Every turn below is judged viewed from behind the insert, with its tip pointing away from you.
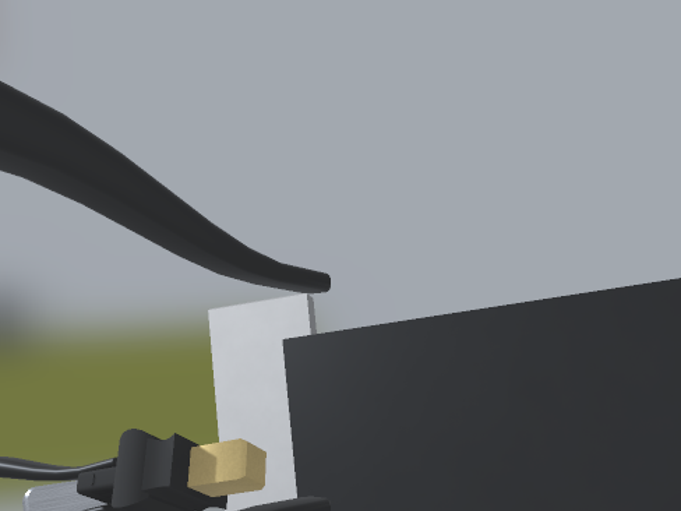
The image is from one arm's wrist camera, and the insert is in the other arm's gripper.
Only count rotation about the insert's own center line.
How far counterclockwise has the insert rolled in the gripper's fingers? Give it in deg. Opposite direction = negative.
18
